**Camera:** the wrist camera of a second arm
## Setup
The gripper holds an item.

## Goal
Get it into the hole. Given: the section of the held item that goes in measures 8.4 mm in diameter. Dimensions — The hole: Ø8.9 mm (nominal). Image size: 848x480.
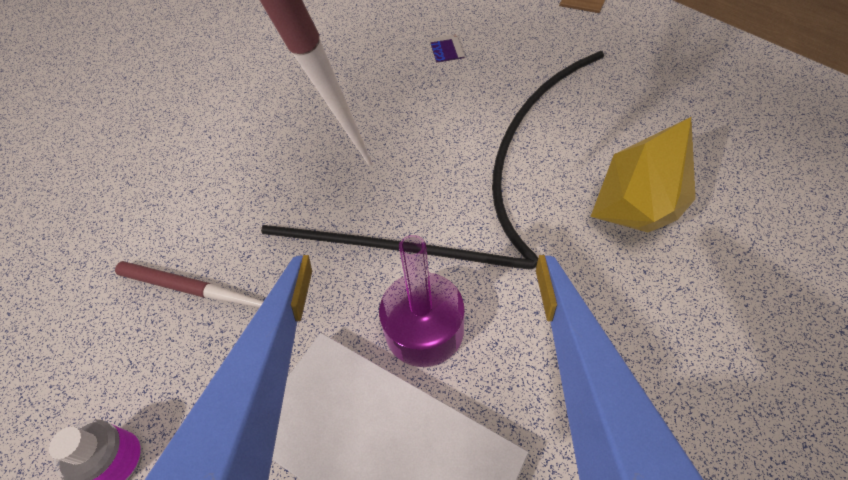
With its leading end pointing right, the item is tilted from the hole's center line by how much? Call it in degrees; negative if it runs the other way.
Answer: +10.8
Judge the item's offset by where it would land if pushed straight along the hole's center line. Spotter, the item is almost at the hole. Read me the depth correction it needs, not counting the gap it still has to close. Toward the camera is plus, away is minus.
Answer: +10.4 mm
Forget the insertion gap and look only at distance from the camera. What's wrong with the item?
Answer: Too far from the camera.
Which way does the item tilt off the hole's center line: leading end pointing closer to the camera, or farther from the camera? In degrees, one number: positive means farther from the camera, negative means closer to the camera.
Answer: +4.3
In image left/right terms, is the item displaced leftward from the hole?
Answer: Yes
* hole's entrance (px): (412, 245)
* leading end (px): (370, 164)
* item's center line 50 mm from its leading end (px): (312, 58)
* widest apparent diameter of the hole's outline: 21 px
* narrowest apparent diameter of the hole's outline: 17 px
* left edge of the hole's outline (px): (402, 247)
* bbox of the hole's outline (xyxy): [401, 236, 422, 254]
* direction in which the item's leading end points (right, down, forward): [0.23, 0.46, 0.86]
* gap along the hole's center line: 41.4 mm
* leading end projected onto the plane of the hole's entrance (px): (385, 230)
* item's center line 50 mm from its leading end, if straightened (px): (344, 41)
